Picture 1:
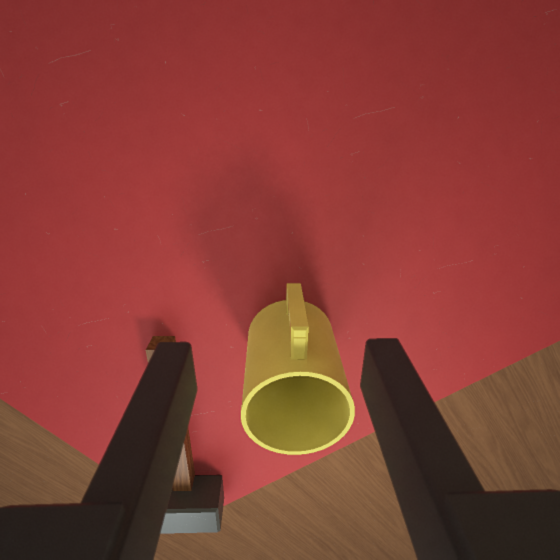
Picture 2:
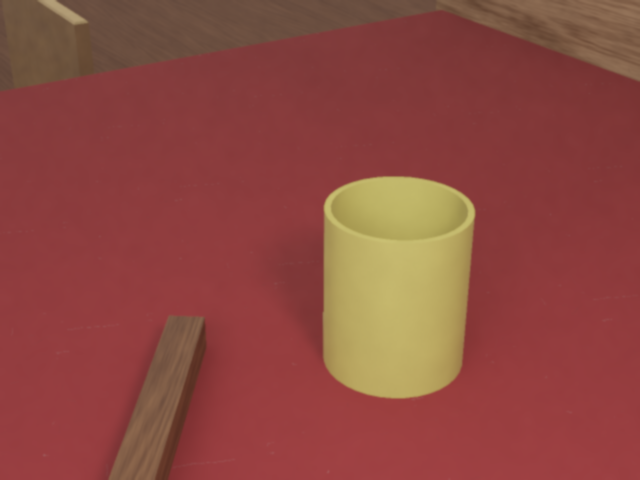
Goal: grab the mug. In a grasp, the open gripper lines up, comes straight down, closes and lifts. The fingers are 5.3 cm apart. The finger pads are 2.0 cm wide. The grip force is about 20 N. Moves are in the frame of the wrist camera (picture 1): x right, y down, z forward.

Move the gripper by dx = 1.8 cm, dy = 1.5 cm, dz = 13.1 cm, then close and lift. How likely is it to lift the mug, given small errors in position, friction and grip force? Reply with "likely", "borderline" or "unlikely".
borderline

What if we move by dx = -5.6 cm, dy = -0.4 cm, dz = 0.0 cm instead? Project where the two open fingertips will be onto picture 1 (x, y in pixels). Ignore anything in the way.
(18, 354) and (188, 351)

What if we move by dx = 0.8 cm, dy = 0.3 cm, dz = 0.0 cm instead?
(221, 375) and (388, 372)

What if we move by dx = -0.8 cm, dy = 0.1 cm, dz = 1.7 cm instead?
(184, 357) and (329, 354)

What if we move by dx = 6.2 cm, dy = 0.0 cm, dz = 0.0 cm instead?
(392, 367) and (557, 363)

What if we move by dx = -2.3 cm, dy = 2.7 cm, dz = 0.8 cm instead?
(133, 442) and (290, 438)

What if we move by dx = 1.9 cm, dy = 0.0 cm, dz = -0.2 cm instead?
(255, 368) and (425, 364)

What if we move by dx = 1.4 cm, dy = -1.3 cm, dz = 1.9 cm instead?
(246, 320) and (388, 317)
